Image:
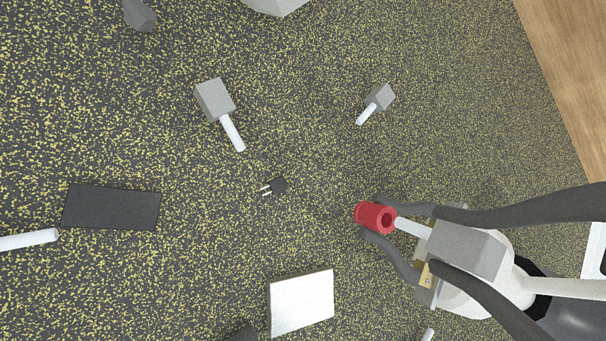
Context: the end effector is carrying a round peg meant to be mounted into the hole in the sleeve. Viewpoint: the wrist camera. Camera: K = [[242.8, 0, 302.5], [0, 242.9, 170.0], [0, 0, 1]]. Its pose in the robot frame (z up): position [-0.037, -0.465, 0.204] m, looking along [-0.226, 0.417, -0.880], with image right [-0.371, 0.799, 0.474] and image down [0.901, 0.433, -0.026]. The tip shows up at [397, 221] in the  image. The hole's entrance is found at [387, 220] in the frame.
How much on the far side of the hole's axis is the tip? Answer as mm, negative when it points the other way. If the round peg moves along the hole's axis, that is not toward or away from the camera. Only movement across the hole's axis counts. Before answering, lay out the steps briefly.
Tip at [397, 221], hole at [387, 220]
Gap along the axis ≈ 3.1 mm
Pushed straight in, it lands at [393, 220]
Its miss has a component of 6.1 px away from the camera
Scale that way ≈ 1.18 px/mm
Offset = 6.1 / 1.18 = 5.2 mm
=> 5.2
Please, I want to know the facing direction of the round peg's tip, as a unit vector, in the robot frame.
[-0.15, -0.02, -0.99]
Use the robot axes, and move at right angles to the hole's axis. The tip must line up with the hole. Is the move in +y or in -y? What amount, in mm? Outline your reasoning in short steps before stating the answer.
Move down in the image ≈ 0.9 mm, along [0.99, 0.15, -0.08]
Move away from the camera ≈ -5.2 mm, along [-0.15, 0.99, 0.02]
y: 0.9 × 0.15 + -5.2 × 0.99 = -5.0 mm
=> 5.0 mm -y
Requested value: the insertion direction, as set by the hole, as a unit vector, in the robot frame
[-0.08, 0.01, -1.00]
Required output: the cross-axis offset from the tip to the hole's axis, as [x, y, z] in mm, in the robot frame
[1.7, -5.0, -0.2]
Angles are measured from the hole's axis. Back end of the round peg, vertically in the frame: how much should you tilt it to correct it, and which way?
4°, up
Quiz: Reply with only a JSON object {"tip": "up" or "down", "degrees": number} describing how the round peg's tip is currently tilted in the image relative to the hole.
{"tip": "up", "degrees": 4}
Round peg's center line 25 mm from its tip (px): [434, 236]
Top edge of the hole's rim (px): [389, 213]
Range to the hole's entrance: 16.0 cm
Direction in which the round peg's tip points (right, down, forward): [-0.42, -0.12, 0.90]
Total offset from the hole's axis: 5.2 mm
